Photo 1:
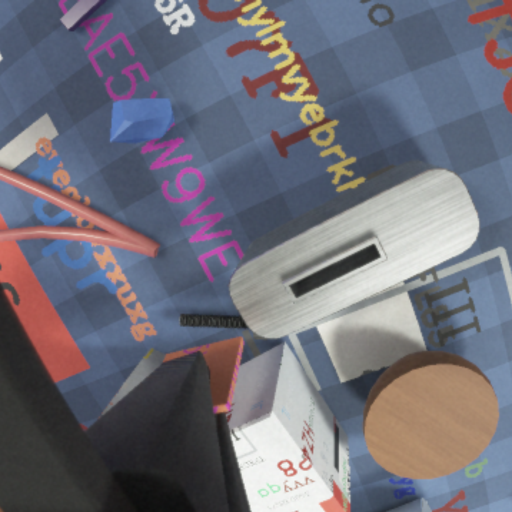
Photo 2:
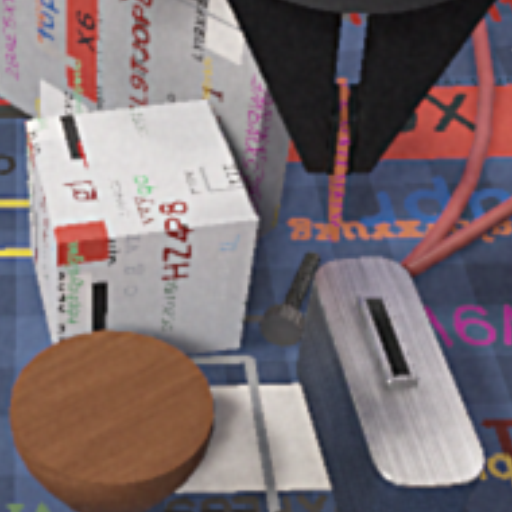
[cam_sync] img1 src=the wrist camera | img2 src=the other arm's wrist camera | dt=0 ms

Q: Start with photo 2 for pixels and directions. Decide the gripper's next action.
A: Swing the held SD card's tail end 5 degrees to the right and 3 degrees further from the camera, pivoting on its leading end. Roll it 13 degrees anticlockwise, as seen from its tail end. Shift the held SD card 20.0 mm to the right and 39.0 mm nearer to the camera. Then slide it straight in.
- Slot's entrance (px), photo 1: (334, 271)
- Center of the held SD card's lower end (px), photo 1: (204, 348)
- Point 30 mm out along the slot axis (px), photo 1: (339, 312)
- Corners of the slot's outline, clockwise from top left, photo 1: (288, 285), (374, 243), (381, 257), (296, 298)
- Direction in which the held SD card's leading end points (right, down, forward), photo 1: [0.17, -0.48, 0.86]
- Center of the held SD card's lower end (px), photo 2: (333, 210)
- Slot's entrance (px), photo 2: (387, 335)
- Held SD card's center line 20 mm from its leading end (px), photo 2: (339, 148)
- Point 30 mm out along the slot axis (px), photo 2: (414, 240)
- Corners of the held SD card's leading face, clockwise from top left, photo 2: (328, 179), (336, 179), (338, 241), (329, 241)
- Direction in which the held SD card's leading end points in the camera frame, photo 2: [0.11, 0.62, 0.78]
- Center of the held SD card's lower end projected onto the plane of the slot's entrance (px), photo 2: (331, 217)
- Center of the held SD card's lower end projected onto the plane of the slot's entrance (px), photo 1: (206, 344)

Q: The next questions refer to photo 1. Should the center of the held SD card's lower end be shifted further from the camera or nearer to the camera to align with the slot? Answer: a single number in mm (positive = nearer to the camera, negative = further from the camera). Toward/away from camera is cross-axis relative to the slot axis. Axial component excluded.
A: +32.7

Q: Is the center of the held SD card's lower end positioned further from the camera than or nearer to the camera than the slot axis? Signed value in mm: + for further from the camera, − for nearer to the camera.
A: +32.7

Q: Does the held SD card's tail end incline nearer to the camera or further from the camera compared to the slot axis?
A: Further
